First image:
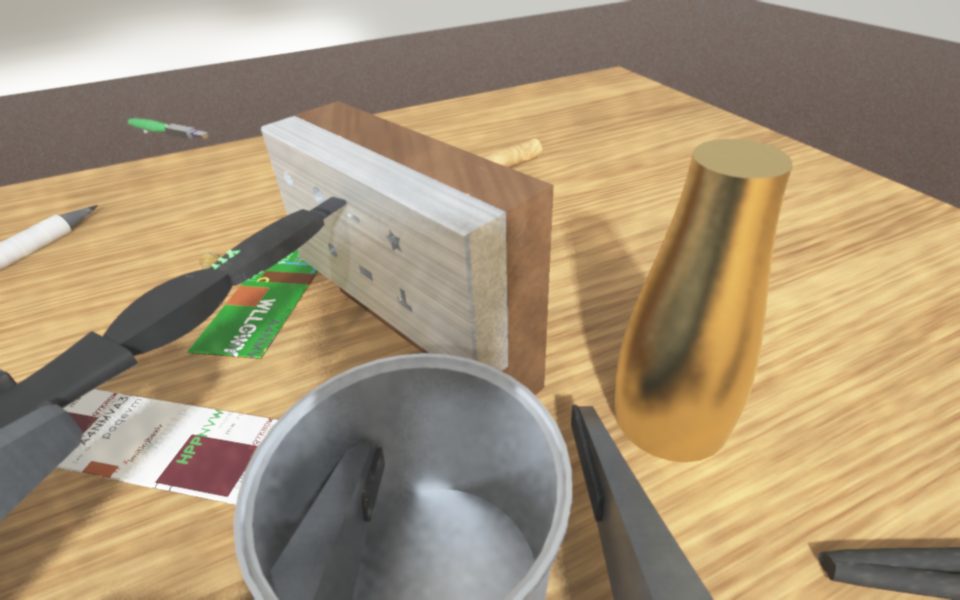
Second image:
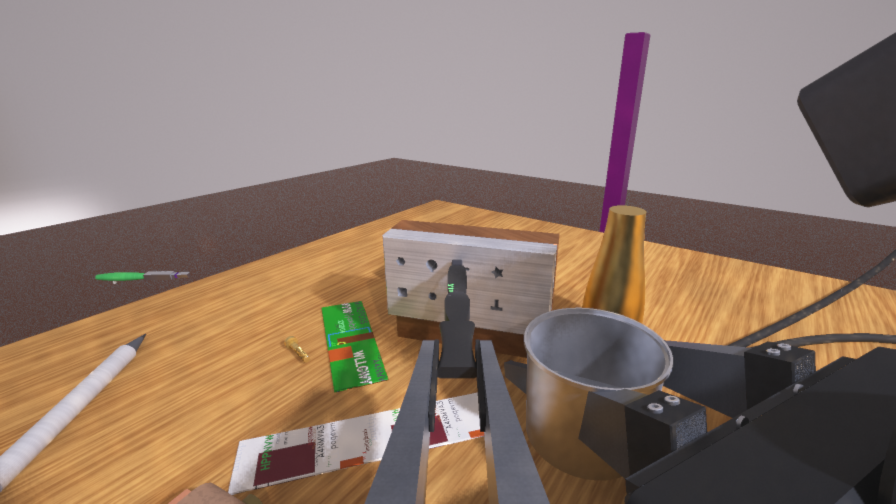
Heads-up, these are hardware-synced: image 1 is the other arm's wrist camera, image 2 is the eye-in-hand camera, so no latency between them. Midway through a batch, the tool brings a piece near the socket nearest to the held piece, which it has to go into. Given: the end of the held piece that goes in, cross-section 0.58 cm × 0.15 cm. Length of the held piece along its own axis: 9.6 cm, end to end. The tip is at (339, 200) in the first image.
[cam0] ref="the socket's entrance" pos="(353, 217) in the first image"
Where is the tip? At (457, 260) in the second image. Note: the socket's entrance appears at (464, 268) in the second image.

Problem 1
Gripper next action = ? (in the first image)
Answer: Tilt the piece's tail end 8 deg up in the image and 14 deg farther from the camera, pivoting on its tip. Shift the piece 6.0 mm down in the image. Then push it straight in.
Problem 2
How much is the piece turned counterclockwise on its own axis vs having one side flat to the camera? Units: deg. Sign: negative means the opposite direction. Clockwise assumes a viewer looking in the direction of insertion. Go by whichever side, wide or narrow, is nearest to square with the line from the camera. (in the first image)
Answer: -35
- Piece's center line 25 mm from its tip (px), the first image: (272, 243)
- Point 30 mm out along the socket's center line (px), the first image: (255, 263)
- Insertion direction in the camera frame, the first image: [0.71, -0.46, 0.54]
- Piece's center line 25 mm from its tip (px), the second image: (457, 280)
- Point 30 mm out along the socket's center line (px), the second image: (447, 293)
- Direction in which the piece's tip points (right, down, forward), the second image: [0.00, -0.36, 0.93]
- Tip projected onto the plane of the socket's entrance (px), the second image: (457, 259)
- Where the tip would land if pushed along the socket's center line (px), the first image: (343, 198)
